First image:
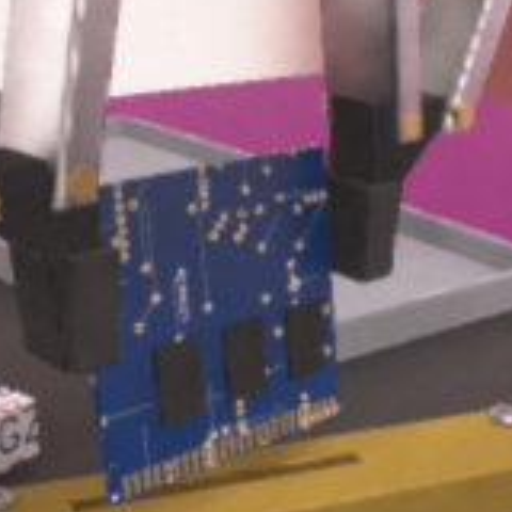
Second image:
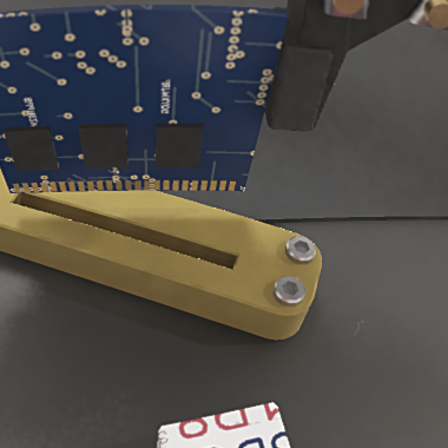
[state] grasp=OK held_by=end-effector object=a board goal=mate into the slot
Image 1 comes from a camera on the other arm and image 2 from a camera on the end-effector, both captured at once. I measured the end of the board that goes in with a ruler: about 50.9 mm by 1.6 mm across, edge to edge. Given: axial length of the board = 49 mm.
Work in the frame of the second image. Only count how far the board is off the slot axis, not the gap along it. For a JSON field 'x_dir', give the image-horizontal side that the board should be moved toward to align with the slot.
left

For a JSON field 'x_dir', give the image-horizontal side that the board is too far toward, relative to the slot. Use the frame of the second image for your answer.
right

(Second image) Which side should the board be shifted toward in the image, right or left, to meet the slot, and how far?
Left, 1.8 mm

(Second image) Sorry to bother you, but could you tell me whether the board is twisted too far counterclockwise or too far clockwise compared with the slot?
Counterclockwise

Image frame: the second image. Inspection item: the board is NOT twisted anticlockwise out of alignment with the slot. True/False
False

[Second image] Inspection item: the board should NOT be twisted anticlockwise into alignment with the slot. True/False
True

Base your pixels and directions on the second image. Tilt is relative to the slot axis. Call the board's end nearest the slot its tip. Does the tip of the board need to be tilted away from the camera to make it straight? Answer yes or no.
no

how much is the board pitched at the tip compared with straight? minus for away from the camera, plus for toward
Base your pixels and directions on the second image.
-9°

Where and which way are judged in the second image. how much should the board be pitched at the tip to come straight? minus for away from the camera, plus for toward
+9°

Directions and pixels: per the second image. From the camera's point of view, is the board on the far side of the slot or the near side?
The far side
